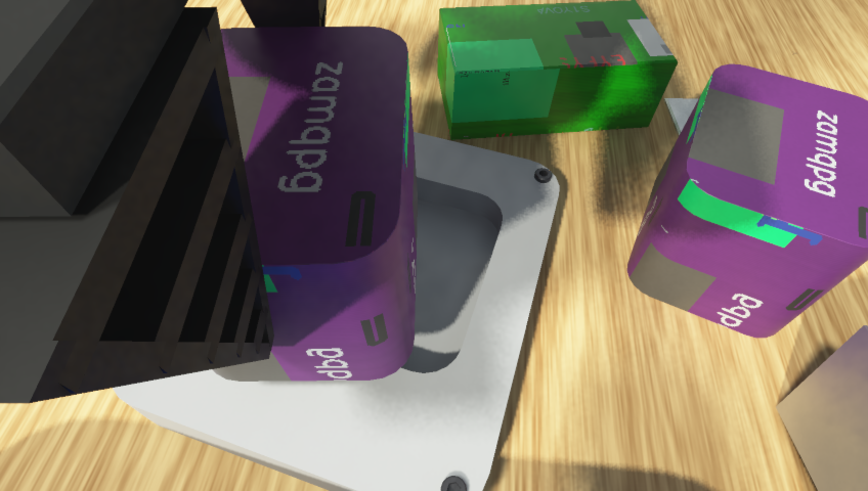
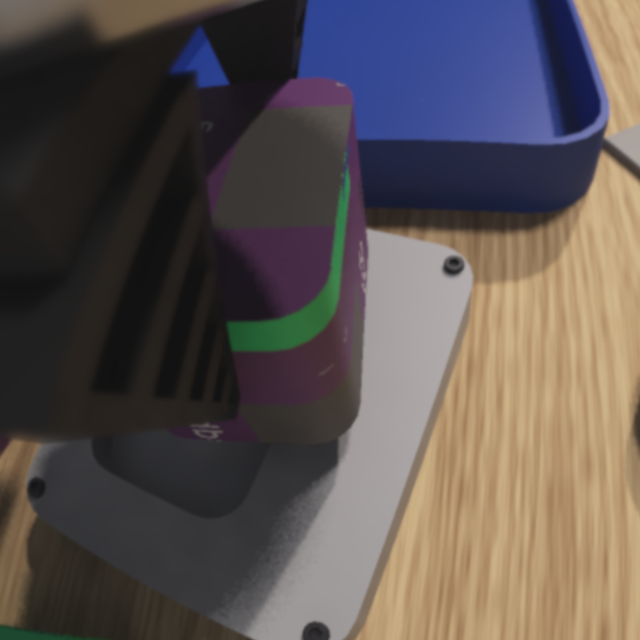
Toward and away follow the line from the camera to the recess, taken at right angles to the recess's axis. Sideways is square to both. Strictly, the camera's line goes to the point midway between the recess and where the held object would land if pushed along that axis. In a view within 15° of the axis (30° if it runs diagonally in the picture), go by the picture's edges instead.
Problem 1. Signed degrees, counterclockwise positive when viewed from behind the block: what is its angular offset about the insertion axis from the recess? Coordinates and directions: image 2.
+19

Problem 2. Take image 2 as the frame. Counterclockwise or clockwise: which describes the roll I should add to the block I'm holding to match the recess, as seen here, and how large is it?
Clockwise, 19°.

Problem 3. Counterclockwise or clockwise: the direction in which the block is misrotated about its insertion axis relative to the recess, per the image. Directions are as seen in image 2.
counterclockwise

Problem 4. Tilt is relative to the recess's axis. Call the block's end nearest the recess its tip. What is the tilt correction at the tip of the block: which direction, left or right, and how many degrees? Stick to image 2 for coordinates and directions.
Right, 2°

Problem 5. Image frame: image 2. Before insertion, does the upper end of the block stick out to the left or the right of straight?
right

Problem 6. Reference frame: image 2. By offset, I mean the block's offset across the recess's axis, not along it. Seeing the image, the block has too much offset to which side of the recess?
The right

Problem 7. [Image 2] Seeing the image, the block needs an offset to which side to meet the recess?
The left

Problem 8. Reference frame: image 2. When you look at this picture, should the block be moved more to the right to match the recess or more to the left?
left
